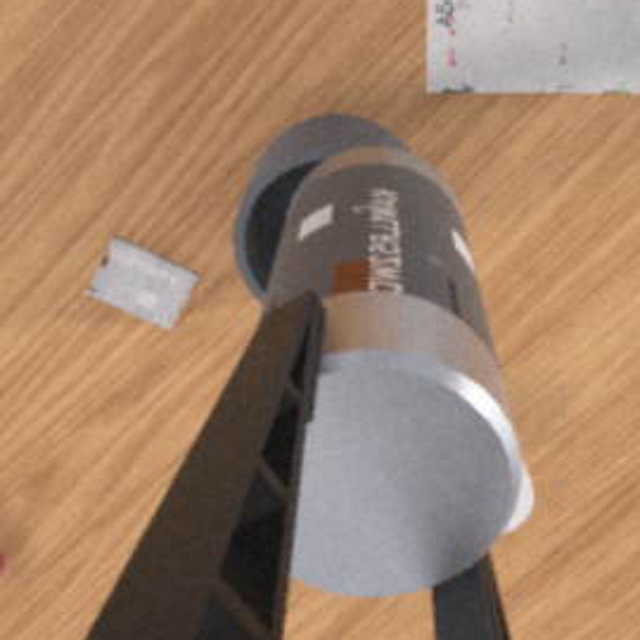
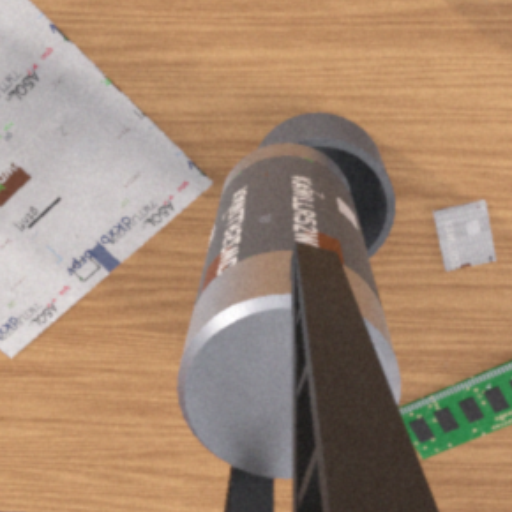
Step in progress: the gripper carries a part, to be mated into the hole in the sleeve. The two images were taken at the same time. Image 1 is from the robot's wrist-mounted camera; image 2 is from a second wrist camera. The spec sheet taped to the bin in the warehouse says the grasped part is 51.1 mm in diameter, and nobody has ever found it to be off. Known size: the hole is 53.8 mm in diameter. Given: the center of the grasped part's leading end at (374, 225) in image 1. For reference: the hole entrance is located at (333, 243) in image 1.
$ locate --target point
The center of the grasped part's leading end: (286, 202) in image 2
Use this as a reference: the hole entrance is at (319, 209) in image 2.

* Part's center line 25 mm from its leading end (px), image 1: (374, 266)
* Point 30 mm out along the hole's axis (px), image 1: (329, 292)
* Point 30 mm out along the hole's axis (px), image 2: (322, 246)
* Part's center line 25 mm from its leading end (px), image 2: (286, 232)
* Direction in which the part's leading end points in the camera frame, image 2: [0.00, -0.29, 0.96]
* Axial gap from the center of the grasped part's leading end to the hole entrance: 3 mm
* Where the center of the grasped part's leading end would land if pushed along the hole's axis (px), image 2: (286, 199)
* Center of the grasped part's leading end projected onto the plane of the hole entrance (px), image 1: (374, 221)
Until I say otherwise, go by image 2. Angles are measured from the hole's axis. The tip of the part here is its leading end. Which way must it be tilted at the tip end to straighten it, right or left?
right
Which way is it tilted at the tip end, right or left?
left
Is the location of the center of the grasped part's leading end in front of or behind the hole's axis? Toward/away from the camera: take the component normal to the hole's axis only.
In front
